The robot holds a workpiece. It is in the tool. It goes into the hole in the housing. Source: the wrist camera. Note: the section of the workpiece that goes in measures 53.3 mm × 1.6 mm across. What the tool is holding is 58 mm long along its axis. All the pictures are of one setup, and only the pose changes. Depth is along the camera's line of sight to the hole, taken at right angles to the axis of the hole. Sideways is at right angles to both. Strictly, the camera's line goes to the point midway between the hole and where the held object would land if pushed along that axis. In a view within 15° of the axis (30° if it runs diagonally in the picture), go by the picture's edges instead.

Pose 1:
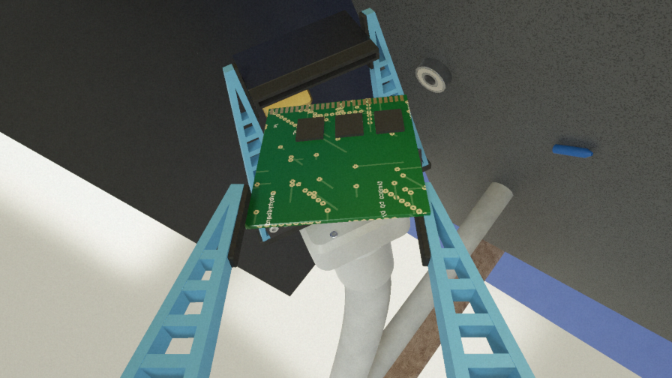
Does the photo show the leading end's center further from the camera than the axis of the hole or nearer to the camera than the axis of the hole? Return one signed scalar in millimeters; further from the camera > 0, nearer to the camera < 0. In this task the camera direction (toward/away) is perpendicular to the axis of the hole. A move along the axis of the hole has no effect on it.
-2.8
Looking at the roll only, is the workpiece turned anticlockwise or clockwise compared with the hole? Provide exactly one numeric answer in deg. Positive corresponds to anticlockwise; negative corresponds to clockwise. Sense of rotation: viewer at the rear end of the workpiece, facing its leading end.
-3
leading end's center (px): (336, 103)
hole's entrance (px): (318, 79)
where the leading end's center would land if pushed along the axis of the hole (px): (317, 74)

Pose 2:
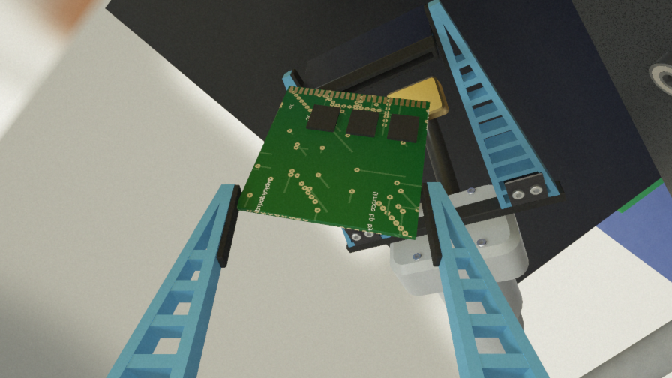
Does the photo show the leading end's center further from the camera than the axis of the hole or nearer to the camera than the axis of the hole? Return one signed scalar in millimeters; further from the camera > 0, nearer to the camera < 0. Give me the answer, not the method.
0.2
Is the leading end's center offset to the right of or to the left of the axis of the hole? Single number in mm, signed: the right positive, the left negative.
-2.4
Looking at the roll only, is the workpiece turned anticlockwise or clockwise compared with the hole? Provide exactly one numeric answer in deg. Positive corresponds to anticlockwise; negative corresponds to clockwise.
-28
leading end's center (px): (357, 94)
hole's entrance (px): (364, 84)
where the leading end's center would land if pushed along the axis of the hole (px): (358, 84)

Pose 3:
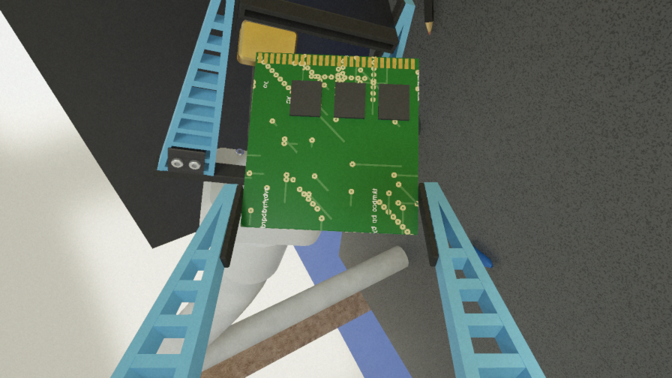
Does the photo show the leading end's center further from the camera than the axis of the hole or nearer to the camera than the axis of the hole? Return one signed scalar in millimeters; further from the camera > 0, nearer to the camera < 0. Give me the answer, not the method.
-0.9
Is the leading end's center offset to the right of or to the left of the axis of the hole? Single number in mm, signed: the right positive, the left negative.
3.8
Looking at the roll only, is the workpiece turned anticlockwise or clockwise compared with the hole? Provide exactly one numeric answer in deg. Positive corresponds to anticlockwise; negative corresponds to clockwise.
20
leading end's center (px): (337, 56)
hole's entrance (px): (323, 31)
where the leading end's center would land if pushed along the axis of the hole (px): (333, 27)

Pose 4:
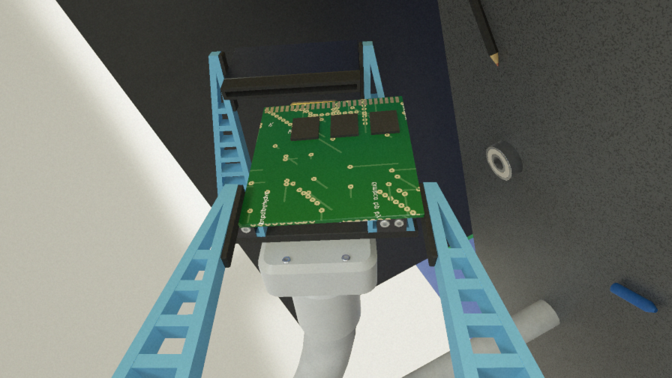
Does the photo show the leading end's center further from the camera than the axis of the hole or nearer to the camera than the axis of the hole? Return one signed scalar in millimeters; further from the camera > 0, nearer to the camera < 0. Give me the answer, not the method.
-3.8
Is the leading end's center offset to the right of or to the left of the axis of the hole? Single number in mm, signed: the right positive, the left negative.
16.9
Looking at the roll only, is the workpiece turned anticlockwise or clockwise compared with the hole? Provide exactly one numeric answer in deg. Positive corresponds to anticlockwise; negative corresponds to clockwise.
2
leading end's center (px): (332, 103)
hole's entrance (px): (290, 90)
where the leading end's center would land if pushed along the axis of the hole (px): (332, 87)

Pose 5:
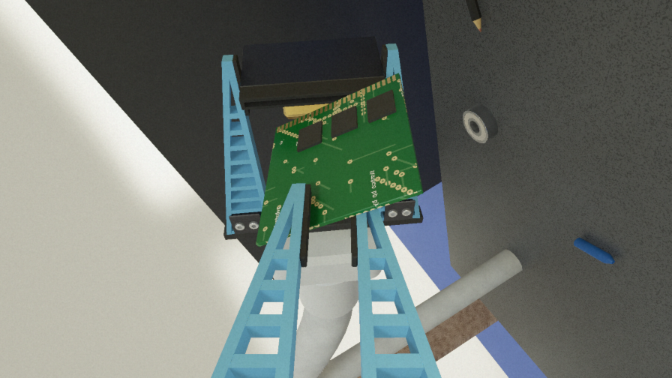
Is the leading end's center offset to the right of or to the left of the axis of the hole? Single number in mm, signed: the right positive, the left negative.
7.7
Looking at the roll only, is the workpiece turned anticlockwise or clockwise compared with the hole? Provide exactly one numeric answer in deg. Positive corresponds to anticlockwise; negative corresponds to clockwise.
27
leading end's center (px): (334, 103)
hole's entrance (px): (314, 99)
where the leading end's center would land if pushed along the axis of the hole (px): (333, 98)

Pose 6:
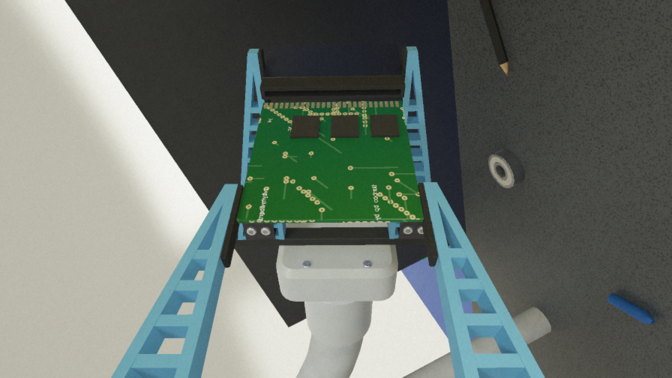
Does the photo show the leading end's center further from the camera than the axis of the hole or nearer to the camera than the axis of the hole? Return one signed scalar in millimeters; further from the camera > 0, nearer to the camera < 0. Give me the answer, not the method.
0.0
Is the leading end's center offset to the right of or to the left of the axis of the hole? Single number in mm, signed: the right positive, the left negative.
0.0
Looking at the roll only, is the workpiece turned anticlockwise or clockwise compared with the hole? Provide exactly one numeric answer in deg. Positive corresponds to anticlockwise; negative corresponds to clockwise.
0
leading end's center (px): (332, 103)
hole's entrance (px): (332, 93)
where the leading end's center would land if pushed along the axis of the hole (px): (332, 93)

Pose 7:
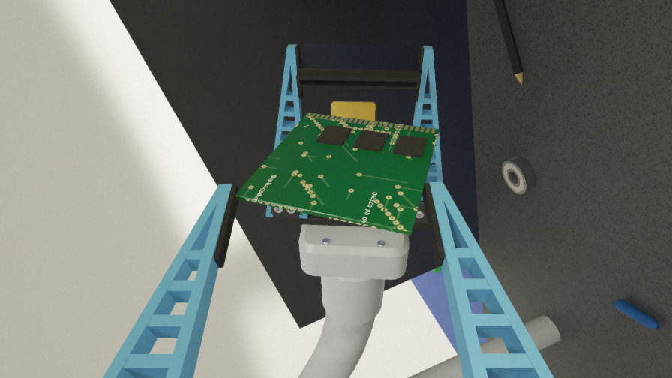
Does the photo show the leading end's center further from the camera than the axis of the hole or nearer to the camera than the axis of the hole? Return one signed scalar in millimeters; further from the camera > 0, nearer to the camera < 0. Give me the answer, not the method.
-3.6
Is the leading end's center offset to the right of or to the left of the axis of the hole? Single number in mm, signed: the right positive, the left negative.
5.8
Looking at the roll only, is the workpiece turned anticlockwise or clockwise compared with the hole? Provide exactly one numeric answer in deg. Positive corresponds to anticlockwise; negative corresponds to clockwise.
3
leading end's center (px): (370, 122)
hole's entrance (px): (357, 83)
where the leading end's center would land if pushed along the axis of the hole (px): (370, 76)

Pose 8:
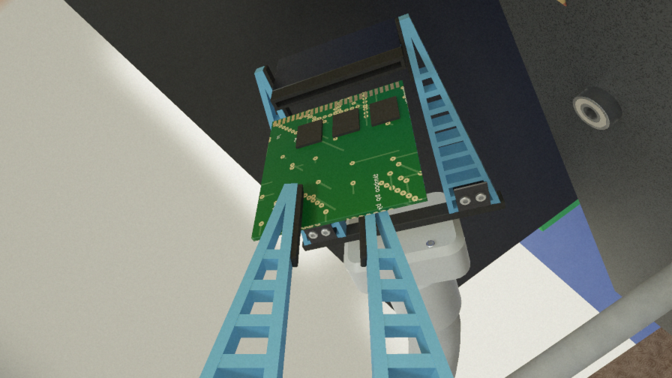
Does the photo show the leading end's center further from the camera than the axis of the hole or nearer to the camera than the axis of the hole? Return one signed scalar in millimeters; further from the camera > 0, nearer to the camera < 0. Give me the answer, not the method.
0.2
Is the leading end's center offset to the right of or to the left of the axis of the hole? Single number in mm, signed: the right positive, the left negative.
-0.3
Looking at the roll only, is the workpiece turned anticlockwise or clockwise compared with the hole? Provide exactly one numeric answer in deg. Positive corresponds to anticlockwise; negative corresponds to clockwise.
0
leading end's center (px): (334, 103)
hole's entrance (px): (335, 85)
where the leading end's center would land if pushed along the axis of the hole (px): (335, 85)
